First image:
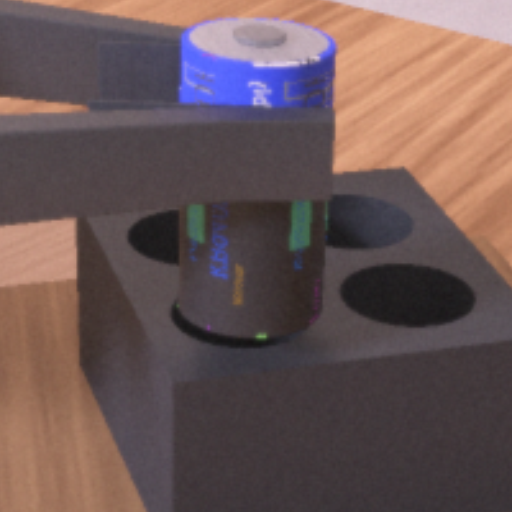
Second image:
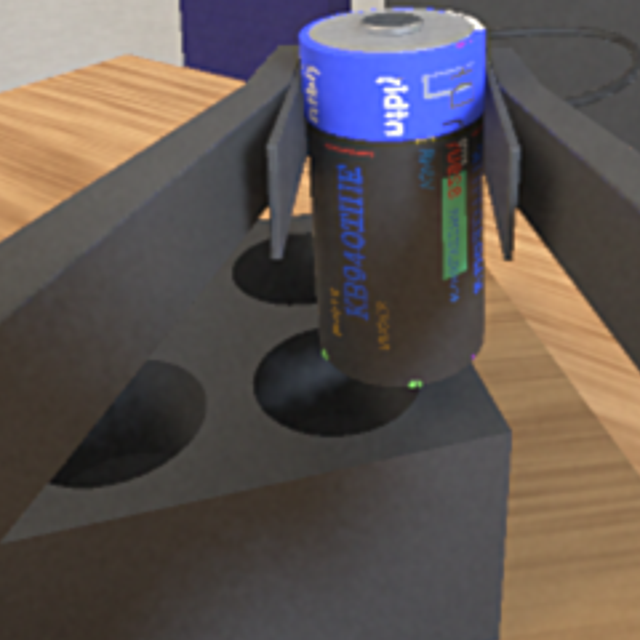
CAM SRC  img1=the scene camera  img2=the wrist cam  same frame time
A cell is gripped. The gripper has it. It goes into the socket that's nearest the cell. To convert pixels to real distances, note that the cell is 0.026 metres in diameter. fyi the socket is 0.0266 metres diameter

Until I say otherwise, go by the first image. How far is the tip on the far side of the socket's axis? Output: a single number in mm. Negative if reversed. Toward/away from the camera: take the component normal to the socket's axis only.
-10
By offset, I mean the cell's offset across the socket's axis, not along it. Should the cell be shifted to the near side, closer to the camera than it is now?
No
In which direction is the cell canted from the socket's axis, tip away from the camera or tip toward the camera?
Toward
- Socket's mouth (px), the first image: (241, 313)
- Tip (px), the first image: (250, 307)
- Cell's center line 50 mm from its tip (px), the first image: (259, 39)
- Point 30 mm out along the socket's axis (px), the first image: (245, 166)
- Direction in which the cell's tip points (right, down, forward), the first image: [-0.08, 0.87, 0.49]
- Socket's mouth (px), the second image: (337, 375)
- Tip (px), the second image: (402, 334)
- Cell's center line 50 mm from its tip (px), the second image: (391, 28)
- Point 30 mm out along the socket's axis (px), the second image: (336, 204)
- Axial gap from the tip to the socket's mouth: 7 mm
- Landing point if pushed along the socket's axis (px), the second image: (401, 370)
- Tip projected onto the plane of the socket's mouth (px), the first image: (249, 340)
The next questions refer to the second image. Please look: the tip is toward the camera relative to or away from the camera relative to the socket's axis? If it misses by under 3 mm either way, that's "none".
none
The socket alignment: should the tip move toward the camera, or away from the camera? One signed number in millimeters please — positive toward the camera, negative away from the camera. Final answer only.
1
